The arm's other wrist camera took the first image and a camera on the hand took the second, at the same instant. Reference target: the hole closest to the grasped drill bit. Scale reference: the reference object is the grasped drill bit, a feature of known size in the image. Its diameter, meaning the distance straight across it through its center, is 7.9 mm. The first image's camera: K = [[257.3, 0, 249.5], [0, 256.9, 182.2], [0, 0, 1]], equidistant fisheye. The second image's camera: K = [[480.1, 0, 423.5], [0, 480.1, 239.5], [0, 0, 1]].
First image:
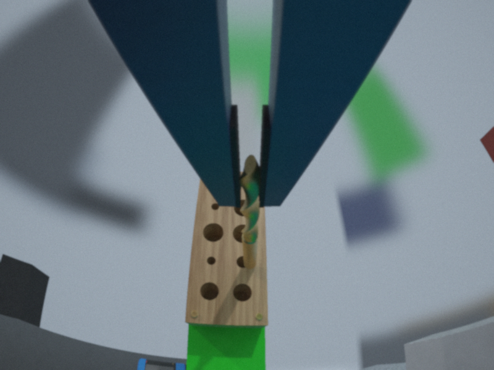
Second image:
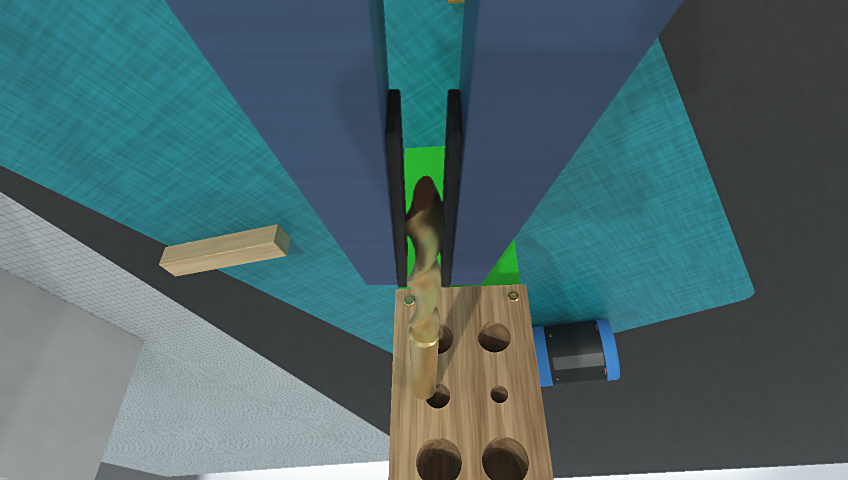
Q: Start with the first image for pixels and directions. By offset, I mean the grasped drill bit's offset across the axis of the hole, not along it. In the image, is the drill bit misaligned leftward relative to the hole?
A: No
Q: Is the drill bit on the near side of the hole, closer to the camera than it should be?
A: Yes
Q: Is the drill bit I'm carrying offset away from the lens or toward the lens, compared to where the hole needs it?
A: It's offset toward the lens.
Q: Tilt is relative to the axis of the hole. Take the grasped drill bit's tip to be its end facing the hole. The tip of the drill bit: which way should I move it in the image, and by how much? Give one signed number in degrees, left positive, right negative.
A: 4°
